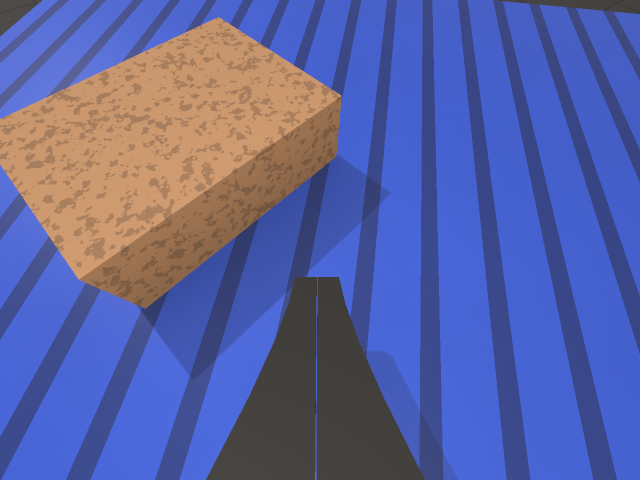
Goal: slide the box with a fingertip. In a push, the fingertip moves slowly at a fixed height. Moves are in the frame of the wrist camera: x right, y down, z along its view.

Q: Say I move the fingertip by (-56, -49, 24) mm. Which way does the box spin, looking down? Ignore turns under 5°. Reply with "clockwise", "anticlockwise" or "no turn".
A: clockwise

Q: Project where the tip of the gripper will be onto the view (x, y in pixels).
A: (176, 157)
